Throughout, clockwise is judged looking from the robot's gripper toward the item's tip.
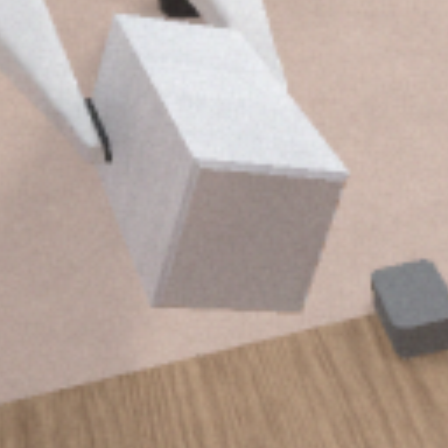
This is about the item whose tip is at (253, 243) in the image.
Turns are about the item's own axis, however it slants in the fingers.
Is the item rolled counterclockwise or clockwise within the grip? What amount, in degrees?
23 degrees counterclockwise
